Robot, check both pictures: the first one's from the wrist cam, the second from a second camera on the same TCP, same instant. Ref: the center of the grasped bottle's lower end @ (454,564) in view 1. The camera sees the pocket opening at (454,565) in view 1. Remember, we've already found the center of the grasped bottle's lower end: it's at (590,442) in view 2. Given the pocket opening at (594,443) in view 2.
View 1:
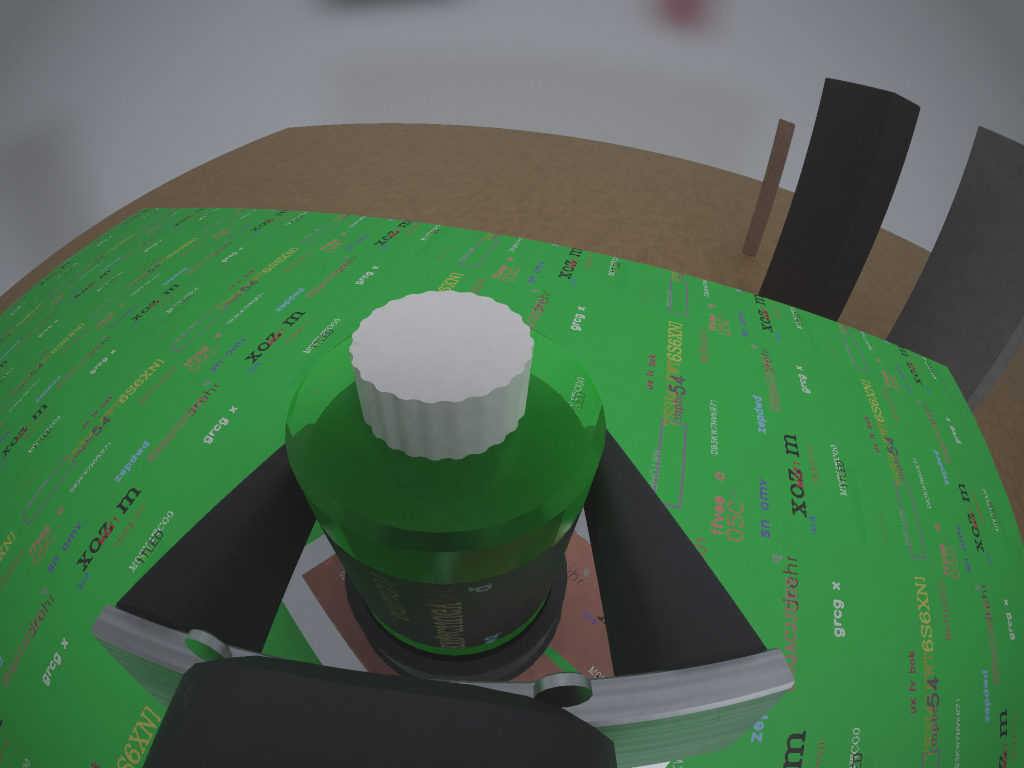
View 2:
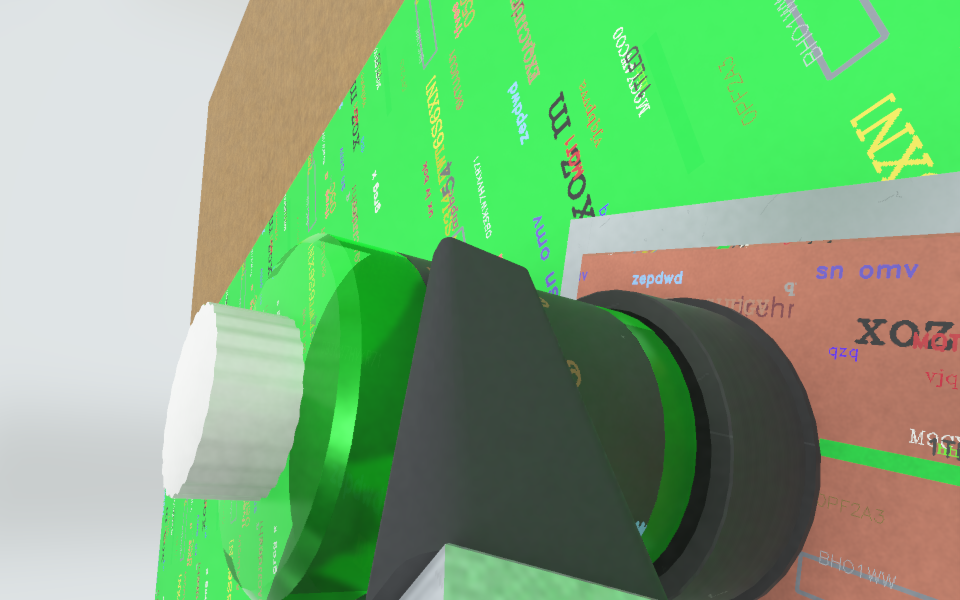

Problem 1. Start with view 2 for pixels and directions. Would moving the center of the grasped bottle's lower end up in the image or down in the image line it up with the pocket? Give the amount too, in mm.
0.2 mm down
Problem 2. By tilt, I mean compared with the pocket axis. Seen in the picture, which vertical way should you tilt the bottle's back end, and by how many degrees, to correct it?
Down, 2°
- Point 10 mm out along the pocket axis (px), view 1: (452,552)
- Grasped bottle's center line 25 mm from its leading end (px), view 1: (451,522)
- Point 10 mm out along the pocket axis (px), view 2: (559,441)
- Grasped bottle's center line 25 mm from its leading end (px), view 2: (495,431)
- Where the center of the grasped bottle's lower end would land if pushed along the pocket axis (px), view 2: (594,442)
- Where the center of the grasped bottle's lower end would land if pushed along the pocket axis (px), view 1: (454,565)
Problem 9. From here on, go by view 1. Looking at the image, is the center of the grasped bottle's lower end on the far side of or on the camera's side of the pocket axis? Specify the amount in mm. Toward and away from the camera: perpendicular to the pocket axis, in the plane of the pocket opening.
0.2 mm to the far side
